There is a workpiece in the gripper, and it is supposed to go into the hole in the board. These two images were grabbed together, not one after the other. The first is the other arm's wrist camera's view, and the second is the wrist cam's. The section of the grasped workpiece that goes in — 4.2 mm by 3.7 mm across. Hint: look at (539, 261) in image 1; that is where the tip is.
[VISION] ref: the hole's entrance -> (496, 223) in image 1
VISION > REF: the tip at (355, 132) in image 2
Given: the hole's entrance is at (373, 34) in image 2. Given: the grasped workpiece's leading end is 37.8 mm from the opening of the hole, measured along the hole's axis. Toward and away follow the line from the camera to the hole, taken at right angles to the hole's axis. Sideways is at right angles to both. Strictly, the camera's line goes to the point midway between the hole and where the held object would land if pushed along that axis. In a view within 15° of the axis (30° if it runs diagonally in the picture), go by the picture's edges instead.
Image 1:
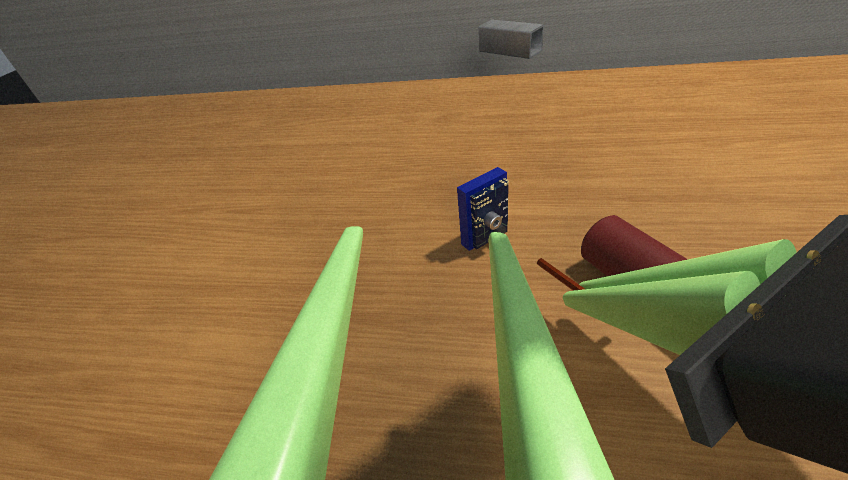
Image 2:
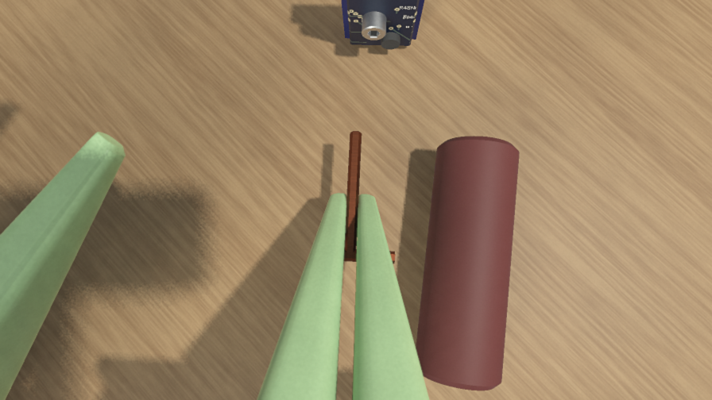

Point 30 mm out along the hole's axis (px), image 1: (534, 250)
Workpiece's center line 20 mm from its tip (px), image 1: (570, 283)
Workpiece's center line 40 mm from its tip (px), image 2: (350, 245)
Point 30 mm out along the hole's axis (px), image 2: (370, 112)
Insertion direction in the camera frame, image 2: [0.04, -0.99, 0.14]
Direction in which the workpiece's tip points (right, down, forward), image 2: [0.05, -0.99, 0.14]
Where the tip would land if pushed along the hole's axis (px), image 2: (360, 32)
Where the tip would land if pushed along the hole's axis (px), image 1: (489, 225)
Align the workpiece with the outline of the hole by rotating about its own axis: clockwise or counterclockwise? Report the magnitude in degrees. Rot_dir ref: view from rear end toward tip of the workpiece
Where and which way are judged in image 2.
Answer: Hard to tell from this view: somewhere between 13.0° clockwise and 24.0° counterclockwise. I'd look again from closer, or from another side.
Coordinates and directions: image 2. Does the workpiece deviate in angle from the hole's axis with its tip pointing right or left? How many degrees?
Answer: Right, 0.3°
